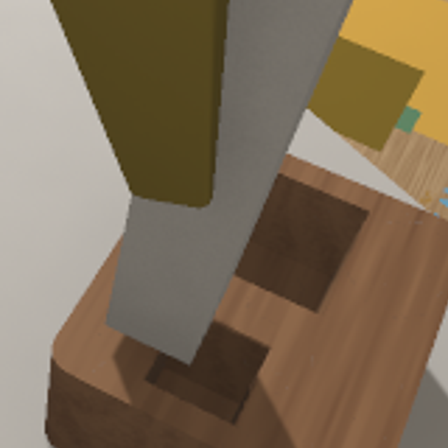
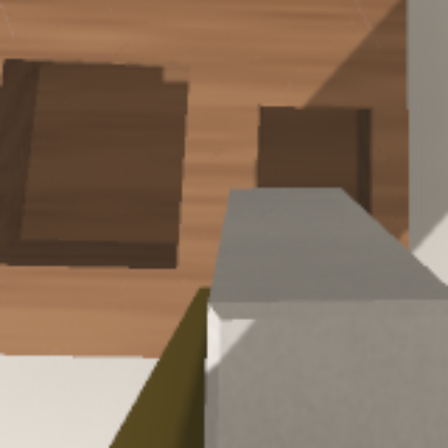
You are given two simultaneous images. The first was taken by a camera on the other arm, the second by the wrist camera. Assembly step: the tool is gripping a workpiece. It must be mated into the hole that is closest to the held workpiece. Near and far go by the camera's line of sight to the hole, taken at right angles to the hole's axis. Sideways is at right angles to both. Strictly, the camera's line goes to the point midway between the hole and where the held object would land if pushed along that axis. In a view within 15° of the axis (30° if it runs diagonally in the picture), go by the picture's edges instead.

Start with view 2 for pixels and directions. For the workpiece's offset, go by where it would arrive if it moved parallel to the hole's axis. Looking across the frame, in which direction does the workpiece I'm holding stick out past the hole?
To the left.
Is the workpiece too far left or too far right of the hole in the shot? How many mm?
Left, 6.0 mm
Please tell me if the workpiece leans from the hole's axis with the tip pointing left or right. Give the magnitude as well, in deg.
2° left
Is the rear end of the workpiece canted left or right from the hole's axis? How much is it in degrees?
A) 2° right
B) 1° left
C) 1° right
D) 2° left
A
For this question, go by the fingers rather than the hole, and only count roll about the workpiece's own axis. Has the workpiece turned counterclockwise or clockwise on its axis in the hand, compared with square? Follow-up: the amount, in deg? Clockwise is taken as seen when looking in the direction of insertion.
0°
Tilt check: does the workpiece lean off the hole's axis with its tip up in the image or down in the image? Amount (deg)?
1° down
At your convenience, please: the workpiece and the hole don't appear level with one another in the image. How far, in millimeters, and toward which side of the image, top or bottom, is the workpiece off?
Toward the bottom, 14.2 mm
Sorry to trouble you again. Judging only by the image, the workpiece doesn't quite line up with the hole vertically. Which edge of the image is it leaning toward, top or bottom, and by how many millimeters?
Bottom, 14.2 mm
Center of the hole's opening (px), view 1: (208, 363)
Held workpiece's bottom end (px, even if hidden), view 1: (164, 311)
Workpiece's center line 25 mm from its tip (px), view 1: (184, 250)
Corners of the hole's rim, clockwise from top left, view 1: (184, 307), (270, 348), (234, 423), (144, 378)
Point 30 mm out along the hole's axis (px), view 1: (240, 290)
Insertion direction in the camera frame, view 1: [-0.05, 0.51, 0.86]
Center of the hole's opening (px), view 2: (315, 166)
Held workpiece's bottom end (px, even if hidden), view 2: (284, 248)
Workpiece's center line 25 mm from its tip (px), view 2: (290, 271)
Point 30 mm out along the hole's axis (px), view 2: (323, 181)
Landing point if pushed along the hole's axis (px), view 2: (284, 245)
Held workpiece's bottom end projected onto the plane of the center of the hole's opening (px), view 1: (162, 318)
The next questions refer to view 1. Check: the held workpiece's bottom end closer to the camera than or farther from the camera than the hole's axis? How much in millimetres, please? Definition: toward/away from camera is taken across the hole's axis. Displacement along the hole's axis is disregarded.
7.3 mm farther
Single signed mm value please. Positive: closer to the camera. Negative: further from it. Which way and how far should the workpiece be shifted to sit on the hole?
7.3
